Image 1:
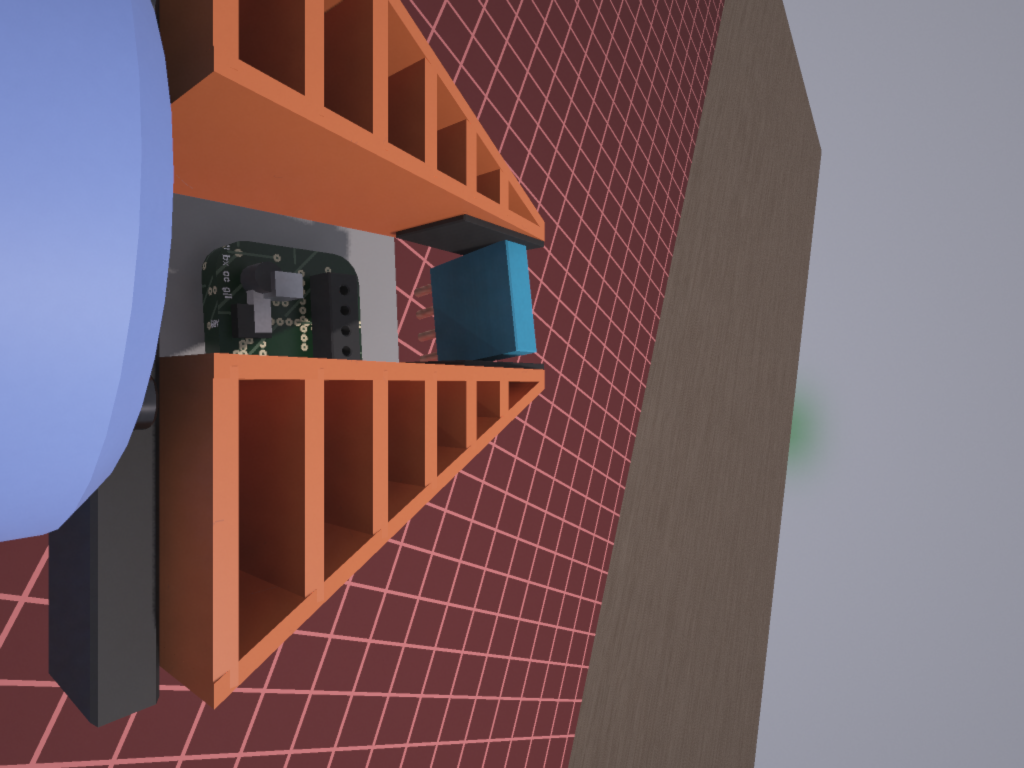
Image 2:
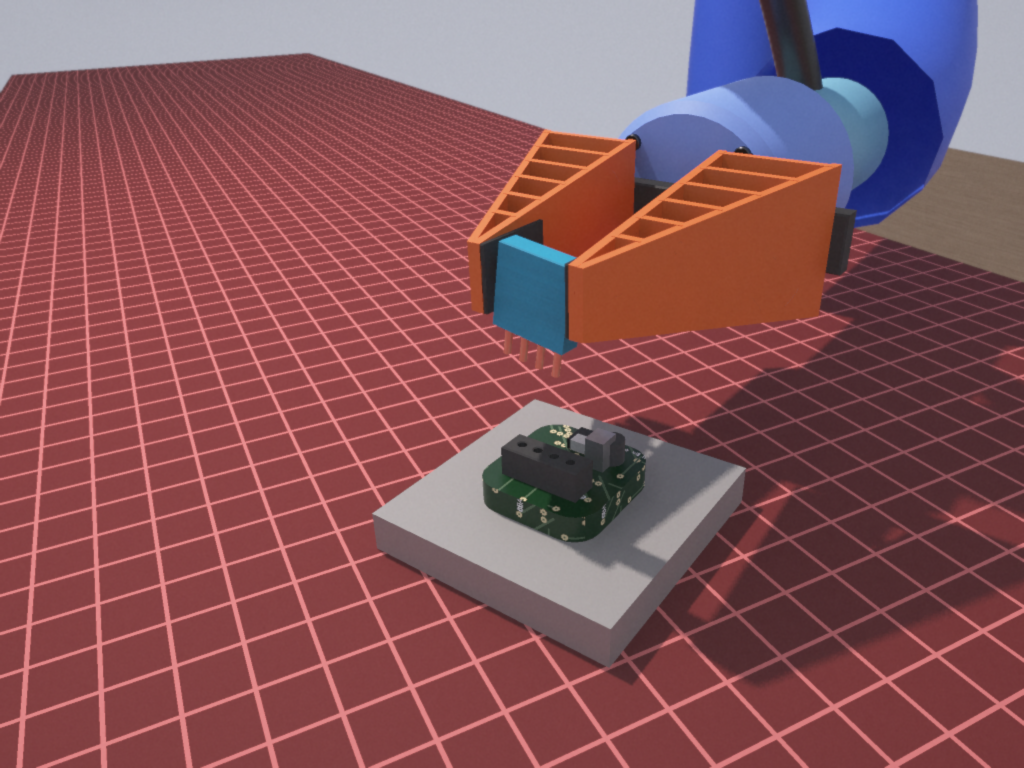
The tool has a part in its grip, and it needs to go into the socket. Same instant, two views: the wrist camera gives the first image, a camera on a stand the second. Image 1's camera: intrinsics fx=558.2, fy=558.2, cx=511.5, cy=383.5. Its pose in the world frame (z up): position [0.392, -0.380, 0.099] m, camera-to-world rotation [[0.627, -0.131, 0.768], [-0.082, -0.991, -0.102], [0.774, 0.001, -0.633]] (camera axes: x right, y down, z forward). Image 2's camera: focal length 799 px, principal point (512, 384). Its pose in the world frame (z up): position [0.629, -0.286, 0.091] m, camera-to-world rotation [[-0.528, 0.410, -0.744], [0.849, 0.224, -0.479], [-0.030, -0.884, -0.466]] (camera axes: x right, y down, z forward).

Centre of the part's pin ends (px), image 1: (420, 326)
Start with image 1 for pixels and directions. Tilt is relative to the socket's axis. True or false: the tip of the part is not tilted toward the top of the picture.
True
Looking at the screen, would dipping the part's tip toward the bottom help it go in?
No
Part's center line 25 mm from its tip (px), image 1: (503, 301)
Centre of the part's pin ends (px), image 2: (531, 363)
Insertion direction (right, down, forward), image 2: [0.03, 0.88, 0.47]
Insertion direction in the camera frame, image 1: [-0.77, 0.00, 0.63]
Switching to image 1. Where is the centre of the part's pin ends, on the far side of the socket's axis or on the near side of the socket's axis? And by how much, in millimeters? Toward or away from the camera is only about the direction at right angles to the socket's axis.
Far side, 1.3 mm
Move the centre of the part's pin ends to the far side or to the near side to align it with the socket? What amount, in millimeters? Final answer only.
Near side, 1.3 mm
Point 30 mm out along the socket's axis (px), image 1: (426, 310)
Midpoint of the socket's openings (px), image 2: (546, 452)
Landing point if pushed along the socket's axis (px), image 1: (352, 332)
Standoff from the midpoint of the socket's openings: 25.9 mm
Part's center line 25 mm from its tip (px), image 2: (541, 270)
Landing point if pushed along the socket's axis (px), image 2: (532, 452)
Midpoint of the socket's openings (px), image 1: (345, 320)
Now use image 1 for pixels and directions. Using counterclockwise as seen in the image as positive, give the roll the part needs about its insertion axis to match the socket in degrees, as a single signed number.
3
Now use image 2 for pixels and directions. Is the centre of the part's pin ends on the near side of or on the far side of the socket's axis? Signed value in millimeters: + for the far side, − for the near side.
0.4
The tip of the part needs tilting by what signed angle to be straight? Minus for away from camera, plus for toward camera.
+4°
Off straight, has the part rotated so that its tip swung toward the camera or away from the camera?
Away from the camera
